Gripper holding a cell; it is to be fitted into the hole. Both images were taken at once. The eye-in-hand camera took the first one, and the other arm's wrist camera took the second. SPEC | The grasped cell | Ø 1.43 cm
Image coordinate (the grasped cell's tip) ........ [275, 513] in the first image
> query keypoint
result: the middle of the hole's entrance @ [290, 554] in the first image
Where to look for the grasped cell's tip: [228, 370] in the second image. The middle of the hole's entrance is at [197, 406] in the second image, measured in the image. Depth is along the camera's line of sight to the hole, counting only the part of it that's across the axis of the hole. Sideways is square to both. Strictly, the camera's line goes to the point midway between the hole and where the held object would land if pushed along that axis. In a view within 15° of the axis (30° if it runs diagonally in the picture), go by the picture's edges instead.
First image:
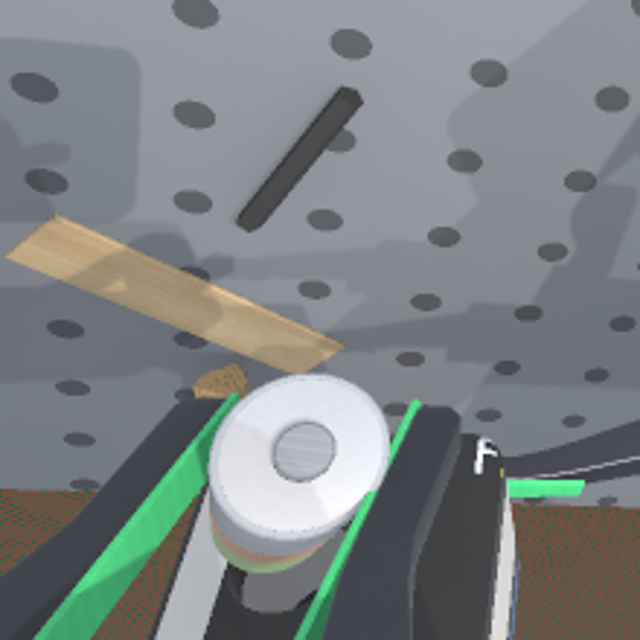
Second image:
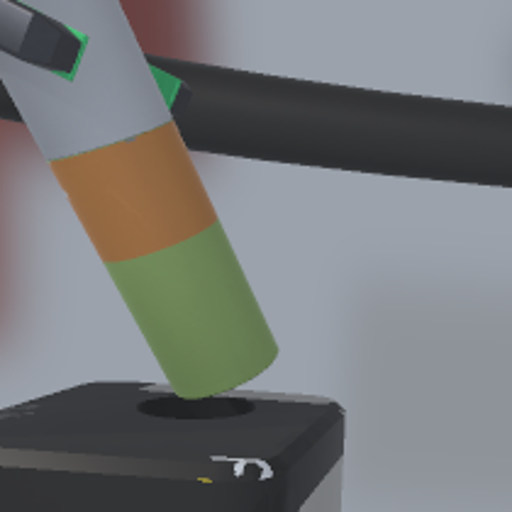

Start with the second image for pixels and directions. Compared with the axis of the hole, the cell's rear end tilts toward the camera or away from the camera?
Toward
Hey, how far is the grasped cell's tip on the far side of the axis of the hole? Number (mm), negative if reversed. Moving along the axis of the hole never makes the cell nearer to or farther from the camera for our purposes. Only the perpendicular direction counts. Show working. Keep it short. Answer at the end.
The second image: leading end at [228, 370], hole at [197, 406]
The first image: leading end at [275, 513], hole at [290, 554]
Let g be the gap along the axis, d the offset away from the second image's camera, and s the offset to the right in the second image
s ≈ 3.7 mm
In the second image it looks 4.7 mm out along the axis: 0.98 g + 0.21 d = 4.7
In the first image it looks 0.7 mm across the axis (right is positive): -0.96 d + 0.28 s = 0.7
Solving: g = 4.7 mm, d = 0.4 mm
Final answer: 0.4
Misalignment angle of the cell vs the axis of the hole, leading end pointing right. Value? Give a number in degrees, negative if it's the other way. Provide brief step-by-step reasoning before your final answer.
Leading end at [228, 370]
30 mm back along its center line: [117, 151]
If it were straight, that would be at [233, 139]
The difference has a component of 114.4 px left
At about 9.03 px/mm, that's 114.4 / 9.03 = 12.7 mm
Its rear end leans asin(12.7 / 30) = 25° that way, so its leading end points right
Final answer: 25
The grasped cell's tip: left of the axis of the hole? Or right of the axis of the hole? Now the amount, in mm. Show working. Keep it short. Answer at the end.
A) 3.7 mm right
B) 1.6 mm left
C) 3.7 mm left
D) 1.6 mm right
Leading end at [228, 370], hole at [197, 406]
Gap along the axis ≈ 4.8 mm
Pushed straight in, it lands at [227, 405]
Its miss has a component of 29.7 px right
Scale that way ≈ 8.05 px/mm
Offset = 29.7 / 8.05 = 3.7 mm
Final answer: A
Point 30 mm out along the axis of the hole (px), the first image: [225, 437]
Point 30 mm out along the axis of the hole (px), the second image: [201, 174]
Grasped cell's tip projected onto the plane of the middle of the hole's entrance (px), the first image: [284, 530]
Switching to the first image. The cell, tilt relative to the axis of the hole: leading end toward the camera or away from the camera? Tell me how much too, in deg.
Away, 28°
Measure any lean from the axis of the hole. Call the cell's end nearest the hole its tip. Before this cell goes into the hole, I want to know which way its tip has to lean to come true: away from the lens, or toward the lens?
Toward the lens
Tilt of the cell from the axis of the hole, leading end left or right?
Left
